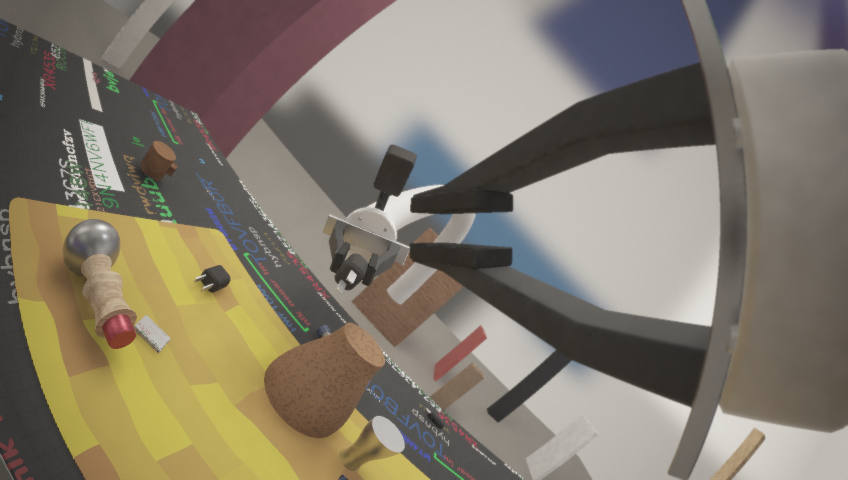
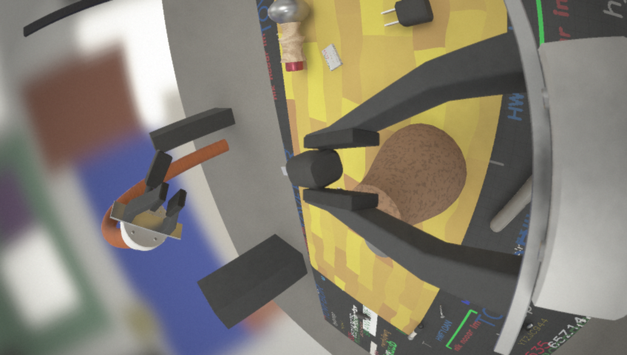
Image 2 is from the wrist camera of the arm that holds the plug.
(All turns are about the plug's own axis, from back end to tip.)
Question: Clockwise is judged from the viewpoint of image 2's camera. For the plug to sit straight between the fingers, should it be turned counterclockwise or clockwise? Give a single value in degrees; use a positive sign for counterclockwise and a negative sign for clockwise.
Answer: -24
